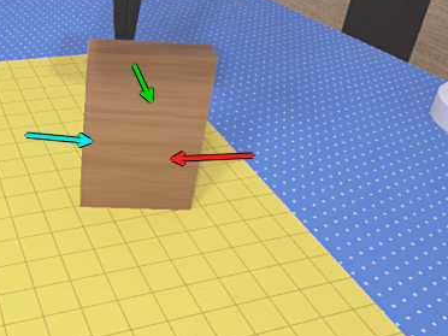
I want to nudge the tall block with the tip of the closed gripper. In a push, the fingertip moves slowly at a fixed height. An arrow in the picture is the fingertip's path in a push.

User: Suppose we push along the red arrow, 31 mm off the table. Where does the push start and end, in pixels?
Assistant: From (251, 155) to (173, 159)

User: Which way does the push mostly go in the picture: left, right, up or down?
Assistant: left

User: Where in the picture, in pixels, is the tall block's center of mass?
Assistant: (142, 129)

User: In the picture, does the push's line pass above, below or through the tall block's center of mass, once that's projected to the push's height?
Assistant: Through it

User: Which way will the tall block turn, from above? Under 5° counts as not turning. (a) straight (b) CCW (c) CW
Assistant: a
